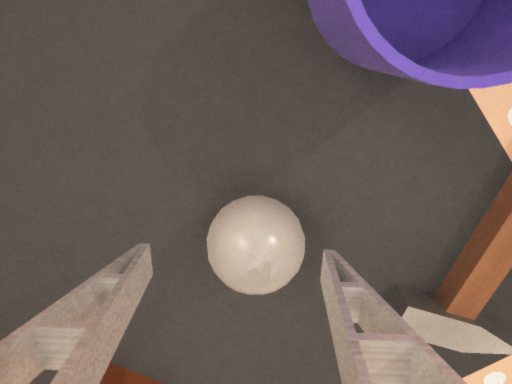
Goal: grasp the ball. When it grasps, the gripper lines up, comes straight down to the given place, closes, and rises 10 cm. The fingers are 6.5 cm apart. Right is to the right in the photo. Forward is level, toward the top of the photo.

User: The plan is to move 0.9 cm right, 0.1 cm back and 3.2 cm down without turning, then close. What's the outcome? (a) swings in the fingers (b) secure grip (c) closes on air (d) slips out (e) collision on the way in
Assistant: d
